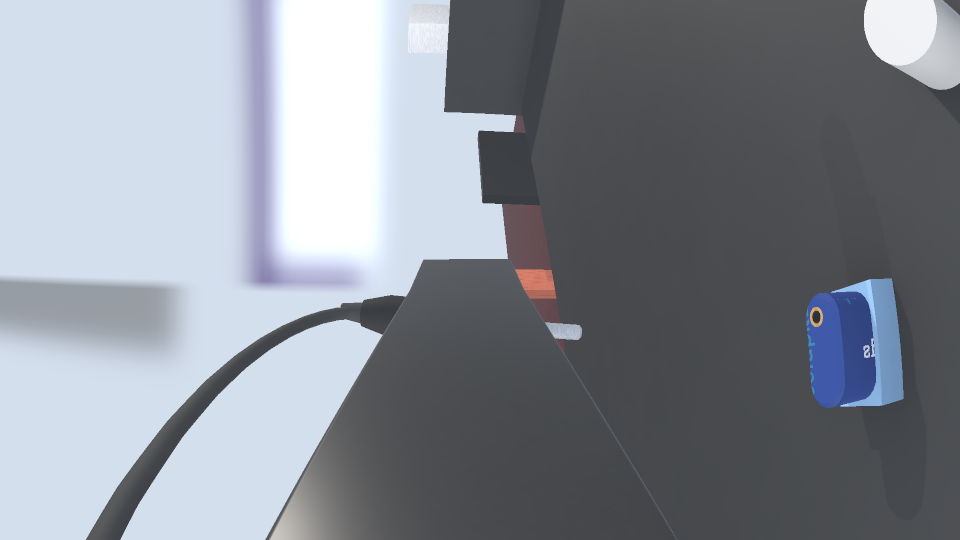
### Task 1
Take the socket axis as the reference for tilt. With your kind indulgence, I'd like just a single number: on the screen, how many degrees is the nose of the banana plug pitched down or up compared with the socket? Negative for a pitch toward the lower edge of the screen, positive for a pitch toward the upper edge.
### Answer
-6°
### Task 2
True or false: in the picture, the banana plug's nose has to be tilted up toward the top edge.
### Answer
True
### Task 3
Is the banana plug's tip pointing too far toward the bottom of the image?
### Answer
Yes
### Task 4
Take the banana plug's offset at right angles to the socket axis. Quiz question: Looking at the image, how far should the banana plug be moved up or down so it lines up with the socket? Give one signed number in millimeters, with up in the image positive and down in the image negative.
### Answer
+0.7 mm
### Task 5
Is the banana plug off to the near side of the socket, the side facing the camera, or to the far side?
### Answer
near
